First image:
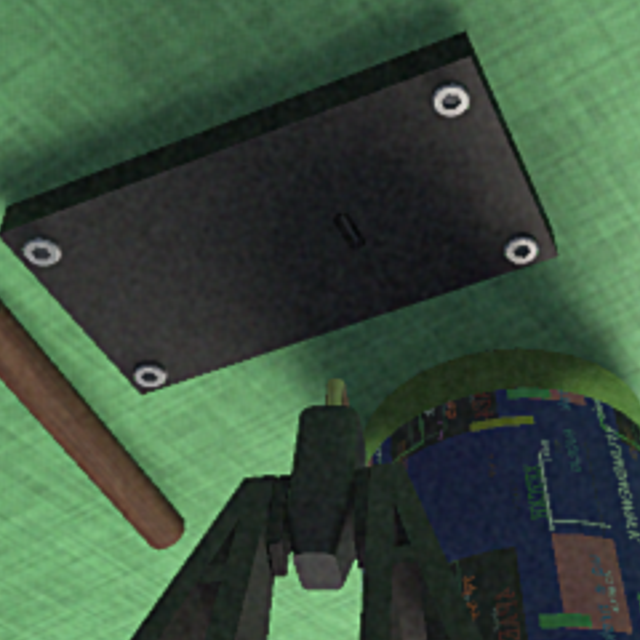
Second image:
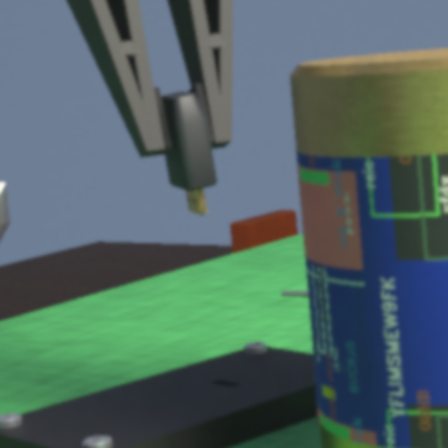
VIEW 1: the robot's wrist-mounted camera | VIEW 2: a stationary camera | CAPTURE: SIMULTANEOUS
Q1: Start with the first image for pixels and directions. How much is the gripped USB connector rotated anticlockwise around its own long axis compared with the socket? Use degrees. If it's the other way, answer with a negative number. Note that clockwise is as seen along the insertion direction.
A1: -18

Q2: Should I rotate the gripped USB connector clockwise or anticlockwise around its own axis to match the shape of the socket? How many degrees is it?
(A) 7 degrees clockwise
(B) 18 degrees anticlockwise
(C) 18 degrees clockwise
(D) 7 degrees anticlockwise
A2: B

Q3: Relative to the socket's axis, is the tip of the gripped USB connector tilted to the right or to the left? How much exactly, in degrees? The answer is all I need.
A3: right, 5 degrees

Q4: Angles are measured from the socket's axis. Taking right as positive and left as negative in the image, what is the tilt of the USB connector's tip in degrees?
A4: 5°

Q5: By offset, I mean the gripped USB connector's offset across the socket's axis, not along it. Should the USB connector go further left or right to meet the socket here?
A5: right

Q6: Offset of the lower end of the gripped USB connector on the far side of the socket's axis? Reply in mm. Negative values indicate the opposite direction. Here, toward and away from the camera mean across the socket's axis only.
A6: -4.3

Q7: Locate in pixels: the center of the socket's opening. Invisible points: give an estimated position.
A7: (349, 231)

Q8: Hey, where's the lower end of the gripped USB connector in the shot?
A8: (338, 394)

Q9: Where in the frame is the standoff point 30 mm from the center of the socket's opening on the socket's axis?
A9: (350, 353)

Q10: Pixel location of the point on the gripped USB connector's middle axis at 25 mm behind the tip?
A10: (321, 543)

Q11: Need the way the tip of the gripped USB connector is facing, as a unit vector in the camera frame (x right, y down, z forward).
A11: [0.02, -0.73, 0.68]

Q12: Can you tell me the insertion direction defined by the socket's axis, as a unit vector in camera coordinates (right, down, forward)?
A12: [-0.07, -0.68, 0.73]

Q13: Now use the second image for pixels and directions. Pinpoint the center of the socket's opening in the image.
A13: (226, 383)

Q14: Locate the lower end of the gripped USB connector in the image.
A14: (198, 212)

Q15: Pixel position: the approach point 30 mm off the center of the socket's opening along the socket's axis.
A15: (214, 264)

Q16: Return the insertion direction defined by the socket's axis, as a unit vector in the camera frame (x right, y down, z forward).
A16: [0.08, 0.99, 0.14]

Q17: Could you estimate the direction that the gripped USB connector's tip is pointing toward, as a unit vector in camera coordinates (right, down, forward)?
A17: [0.14, 0.96, 0.24]

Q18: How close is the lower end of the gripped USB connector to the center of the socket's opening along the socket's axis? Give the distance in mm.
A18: 42.7 mm

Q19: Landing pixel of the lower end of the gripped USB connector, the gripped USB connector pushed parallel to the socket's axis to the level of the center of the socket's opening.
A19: (214, 381)

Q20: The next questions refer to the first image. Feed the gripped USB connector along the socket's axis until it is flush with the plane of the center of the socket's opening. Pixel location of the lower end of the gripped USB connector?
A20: (338, 212)

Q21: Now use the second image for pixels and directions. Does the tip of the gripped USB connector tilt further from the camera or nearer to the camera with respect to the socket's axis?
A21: further

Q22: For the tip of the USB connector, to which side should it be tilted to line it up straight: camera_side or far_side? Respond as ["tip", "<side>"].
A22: ["tip", "camera_side"]

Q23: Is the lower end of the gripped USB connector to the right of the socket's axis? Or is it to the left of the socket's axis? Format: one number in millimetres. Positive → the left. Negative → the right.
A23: 2.9

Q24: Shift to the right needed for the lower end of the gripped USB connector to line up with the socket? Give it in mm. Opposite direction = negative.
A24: 2.9
